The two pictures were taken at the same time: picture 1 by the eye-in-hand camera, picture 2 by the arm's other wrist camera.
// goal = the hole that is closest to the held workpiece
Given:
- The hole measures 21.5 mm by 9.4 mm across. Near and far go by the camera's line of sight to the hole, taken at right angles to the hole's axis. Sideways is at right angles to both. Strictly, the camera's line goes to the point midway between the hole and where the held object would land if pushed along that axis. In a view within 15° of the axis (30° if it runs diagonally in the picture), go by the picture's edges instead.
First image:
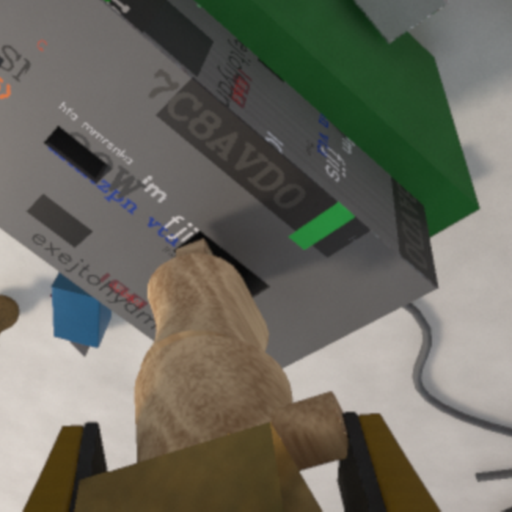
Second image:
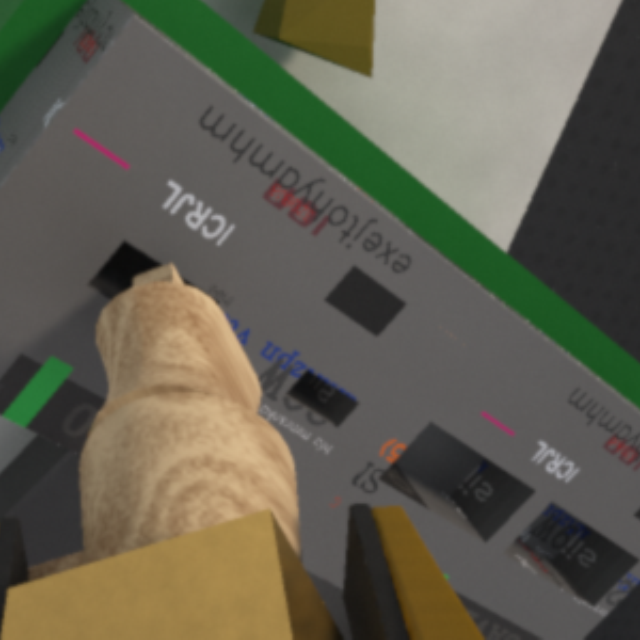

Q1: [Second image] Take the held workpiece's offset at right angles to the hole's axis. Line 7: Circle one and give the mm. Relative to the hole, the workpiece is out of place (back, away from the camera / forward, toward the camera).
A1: Back, away from the camera, 2.3 mm
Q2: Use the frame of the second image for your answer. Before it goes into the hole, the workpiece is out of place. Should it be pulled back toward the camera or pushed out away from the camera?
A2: Pulled back
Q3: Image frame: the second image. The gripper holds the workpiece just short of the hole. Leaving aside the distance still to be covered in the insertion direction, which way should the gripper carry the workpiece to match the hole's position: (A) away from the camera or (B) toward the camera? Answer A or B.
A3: B
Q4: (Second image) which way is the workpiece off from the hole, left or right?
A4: right
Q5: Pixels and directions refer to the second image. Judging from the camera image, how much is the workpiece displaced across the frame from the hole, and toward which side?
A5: 2.1 mm toward the right
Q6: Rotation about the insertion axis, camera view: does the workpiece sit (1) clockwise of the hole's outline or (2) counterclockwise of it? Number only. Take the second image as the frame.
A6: 1
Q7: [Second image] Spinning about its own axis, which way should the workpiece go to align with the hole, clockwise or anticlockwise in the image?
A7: It should go anticlockwise.
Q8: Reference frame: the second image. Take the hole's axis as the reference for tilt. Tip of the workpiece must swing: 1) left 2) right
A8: 1
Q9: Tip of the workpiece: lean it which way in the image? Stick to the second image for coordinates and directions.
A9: Left
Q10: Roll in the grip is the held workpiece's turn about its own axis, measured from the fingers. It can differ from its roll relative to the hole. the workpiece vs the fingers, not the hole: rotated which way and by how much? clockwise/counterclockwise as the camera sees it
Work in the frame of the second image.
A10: counterclockwise, 21°
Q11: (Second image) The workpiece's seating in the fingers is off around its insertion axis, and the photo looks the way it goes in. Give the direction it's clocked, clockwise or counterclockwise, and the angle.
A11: counterclockwise, 21°
